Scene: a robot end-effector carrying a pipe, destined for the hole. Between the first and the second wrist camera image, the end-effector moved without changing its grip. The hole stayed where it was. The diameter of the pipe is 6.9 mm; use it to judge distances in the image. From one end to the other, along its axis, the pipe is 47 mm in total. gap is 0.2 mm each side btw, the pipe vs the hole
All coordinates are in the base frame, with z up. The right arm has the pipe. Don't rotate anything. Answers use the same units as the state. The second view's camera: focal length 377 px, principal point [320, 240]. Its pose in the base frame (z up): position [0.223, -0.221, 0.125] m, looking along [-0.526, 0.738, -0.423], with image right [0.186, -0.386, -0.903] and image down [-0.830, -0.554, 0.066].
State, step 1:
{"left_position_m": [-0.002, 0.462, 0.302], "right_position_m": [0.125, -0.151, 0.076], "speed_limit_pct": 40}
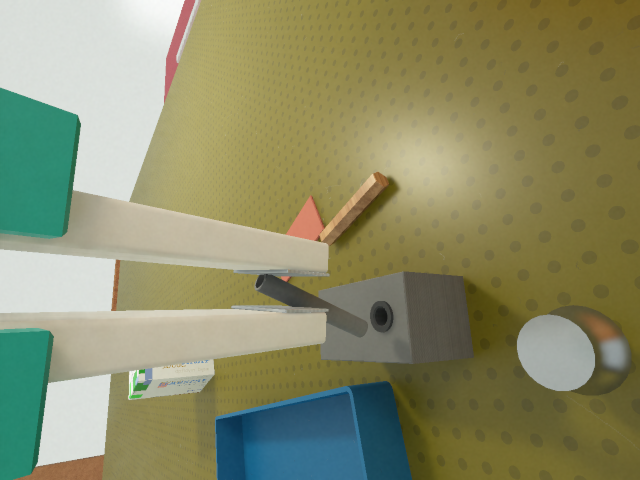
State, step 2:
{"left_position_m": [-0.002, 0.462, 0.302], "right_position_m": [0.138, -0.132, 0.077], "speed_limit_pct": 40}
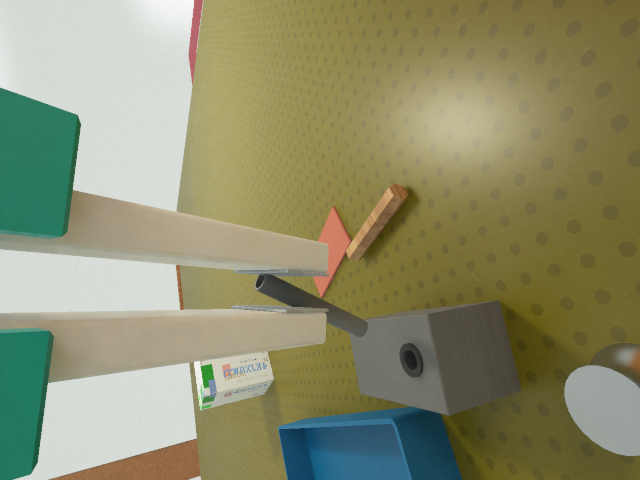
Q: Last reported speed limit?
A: 40%
